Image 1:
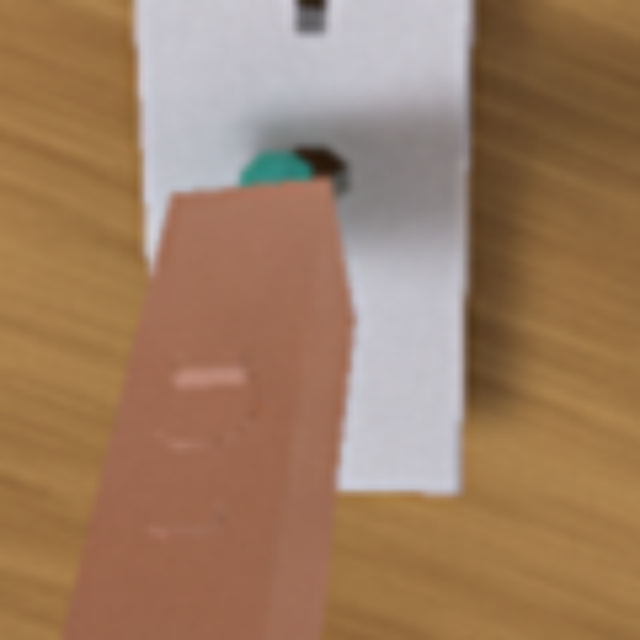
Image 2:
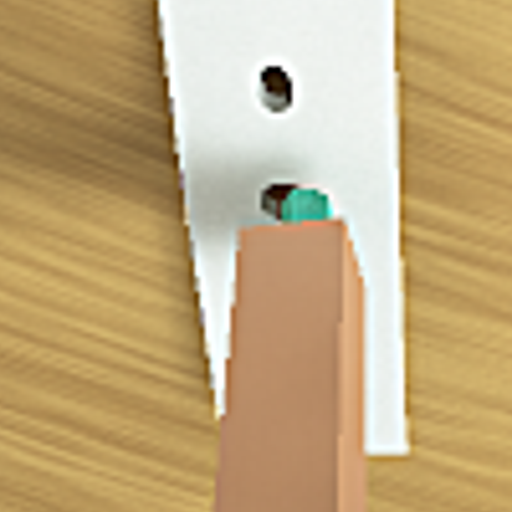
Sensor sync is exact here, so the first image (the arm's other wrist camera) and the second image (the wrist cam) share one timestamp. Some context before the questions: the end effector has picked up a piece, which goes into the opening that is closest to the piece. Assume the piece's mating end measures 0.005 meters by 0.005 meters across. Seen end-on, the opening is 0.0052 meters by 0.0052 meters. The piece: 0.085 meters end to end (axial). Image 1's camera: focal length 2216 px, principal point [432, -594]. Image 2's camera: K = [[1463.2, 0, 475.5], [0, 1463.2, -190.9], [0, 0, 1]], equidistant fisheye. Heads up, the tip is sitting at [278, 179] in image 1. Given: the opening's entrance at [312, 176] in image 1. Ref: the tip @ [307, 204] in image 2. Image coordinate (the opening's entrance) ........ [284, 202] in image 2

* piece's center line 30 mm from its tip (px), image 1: [217, 520]
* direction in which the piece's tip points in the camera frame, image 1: [0.05, -0.32, 0.95]
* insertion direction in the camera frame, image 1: [0.02, -0.39, 0.92]
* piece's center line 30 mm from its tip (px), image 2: [295, 437]
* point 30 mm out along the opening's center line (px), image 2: [256, 419]
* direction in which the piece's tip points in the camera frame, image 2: [-0.05, -0.51, 0.86]
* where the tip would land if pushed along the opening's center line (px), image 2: [307, 202]
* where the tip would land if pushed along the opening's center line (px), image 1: [278, 176]

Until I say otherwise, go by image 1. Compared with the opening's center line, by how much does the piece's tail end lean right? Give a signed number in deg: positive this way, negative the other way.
-2

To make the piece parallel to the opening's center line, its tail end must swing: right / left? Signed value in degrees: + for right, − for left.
2

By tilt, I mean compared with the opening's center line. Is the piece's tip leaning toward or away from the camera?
It's leaning away from the camera.

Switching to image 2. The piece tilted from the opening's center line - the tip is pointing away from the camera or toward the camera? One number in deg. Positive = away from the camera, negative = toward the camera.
-4

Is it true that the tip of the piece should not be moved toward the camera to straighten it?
Yes
